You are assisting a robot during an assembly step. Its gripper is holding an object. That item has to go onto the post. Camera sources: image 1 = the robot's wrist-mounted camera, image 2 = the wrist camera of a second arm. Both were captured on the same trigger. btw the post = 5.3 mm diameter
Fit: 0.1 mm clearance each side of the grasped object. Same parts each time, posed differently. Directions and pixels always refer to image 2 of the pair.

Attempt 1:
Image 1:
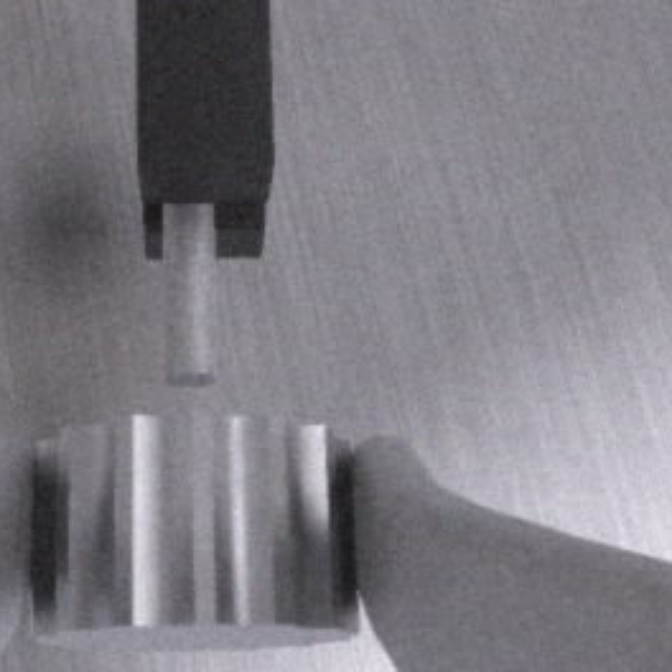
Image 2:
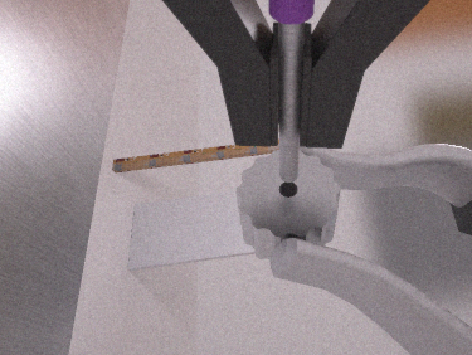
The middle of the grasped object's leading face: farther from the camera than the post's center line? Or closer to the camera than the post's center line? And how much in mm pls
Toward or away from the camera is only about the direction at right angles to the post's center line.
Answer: 0.1 mm closer
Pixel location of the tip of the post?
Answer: (288, 174)
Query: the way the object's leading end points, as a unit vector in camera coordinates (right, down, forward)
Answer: [0.01, -0.73, -0.69]
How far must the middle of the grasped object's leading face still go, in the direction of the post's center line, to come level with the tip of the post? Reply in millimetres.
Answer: 7.2 mm

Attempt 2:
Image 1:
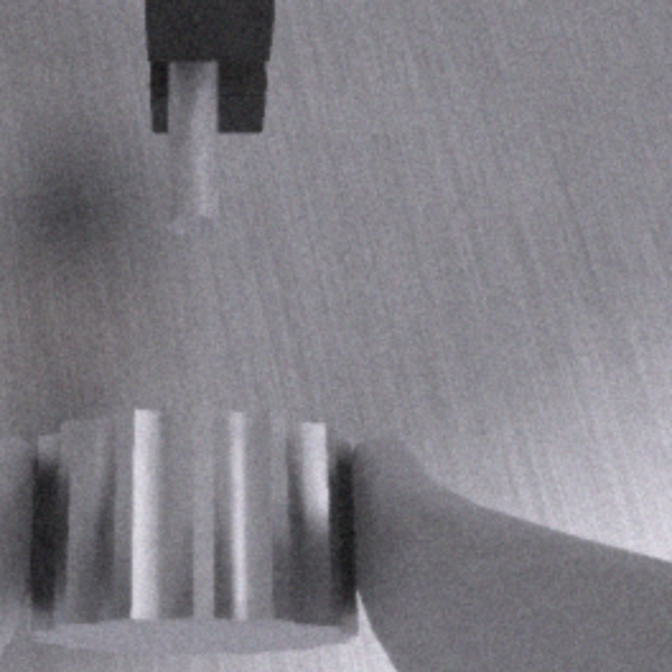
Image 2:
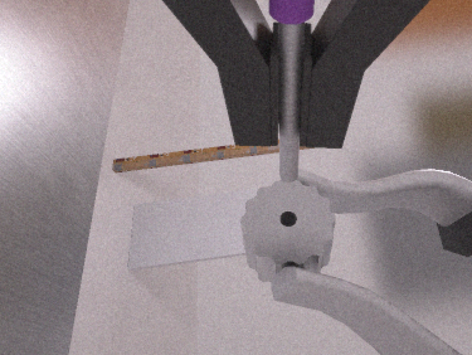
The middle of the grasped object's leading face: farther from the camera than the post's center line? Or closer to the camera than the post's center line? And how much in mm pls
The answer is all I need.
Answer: 0.0 mm
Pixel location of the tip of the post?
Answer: (288, 174)
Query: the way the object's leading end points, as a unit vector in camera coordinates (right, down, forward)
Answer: [0.01, -0.73, -0.69]
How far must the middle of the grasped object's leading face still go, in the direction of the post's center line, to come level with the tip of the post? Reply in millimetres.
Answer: 24.1 mm

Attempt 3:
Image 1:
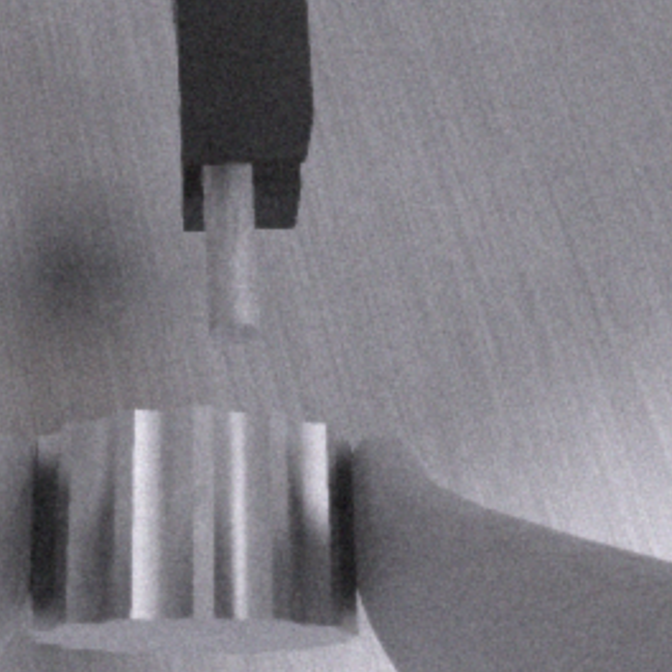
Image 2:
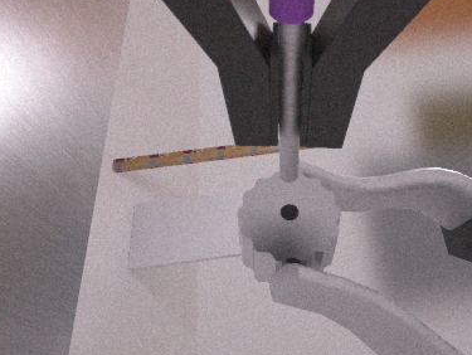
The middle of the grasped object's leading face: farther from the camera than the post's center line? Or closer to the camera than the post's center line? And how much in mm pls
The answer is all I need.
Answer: 4.6 mm closer
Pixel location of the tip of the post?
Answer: (288, 174)
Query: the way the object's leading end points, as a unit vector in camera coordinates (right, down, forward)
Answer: [0.05, -0.74, -0.67]
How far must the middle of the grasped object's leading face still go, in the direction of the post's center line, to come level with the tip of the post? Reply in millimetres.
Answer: 12.4 mm

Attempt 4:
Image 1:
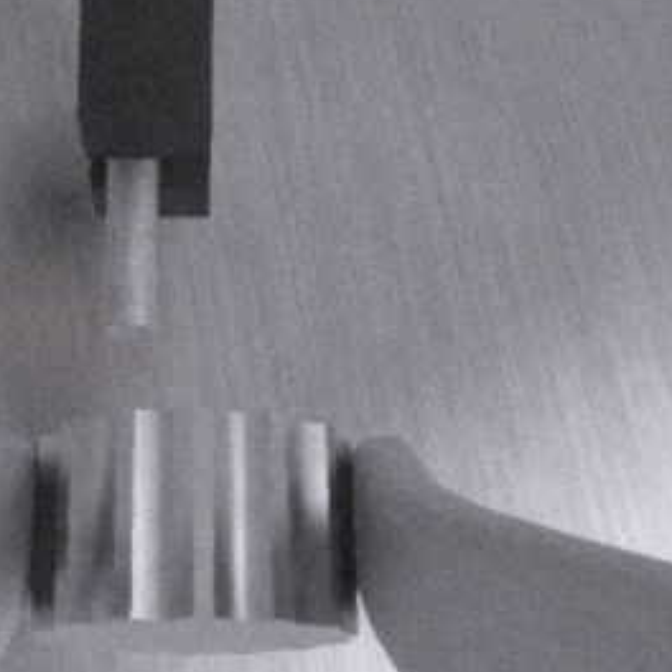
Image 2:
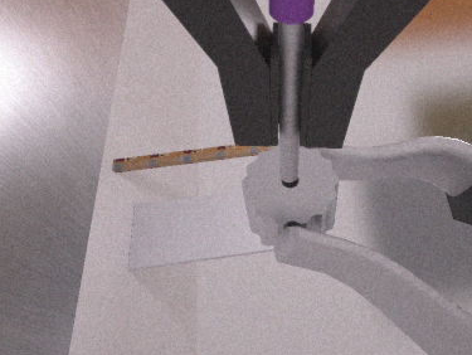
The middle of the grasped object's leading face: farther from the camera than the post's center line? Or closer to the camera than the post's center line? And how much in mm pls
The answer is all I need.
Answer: 6.7 mm farther
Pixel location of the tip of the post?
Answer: (288, 174)
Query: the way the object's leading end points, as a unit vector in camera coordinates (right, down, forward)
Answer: [-0.02, -0.72, -0.70]
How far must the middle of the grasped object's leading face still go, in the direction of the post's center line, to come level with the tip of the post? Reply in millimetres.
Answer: 12.3 mm

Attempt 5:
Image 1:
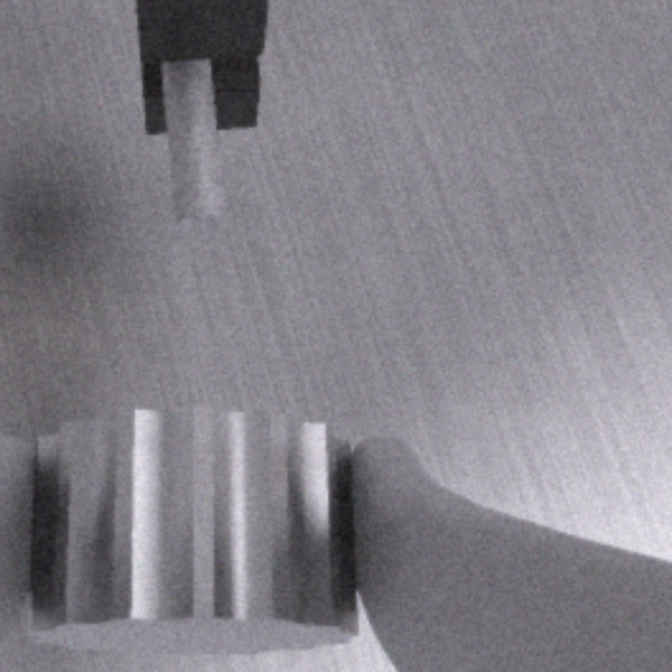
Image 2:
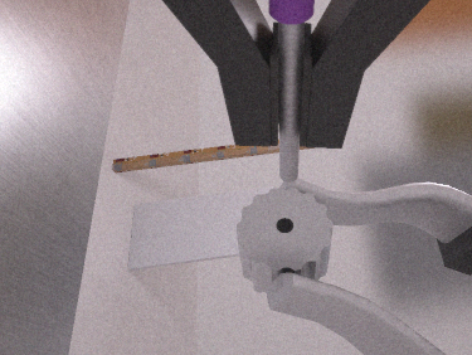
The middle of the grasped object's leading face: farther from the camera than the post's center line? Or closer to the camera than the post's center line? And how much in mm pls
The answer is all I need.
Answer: 2.7 mm closer
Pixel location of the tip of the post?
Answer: (288, 174)
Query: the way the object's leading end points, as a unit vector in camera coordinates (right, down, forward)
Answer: [0.02, -0.78, -0.63]
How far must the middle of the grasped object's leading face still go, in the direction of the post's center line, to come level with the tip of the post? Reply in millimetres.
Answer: 23.6 mm

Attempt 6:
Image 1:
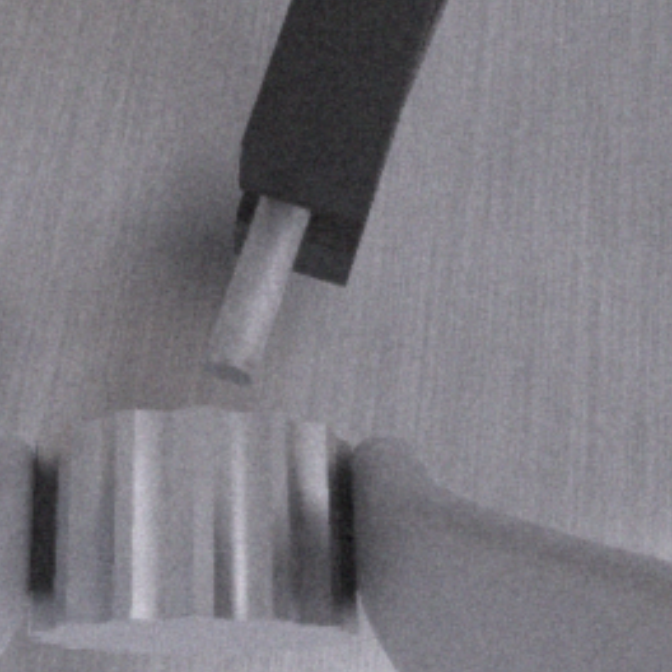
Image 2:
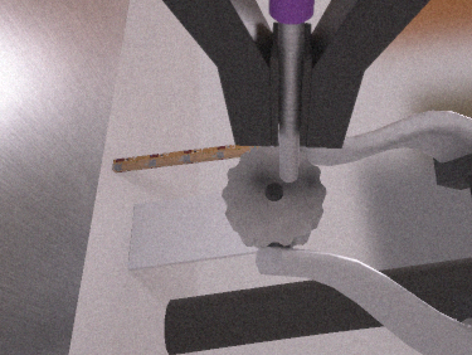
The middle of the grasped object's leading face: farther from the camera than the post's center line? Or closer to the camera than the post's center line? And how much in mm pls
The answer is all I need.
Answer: 0.9 mm closer
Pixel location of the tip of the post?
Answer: (288, 174)
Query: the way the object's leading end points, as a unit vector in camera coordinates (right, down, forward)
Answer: [0.03, -0.47, -0.88]
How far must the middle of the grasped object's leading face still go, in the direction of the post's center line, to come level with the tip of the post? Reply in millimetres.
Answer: 7.3 mm
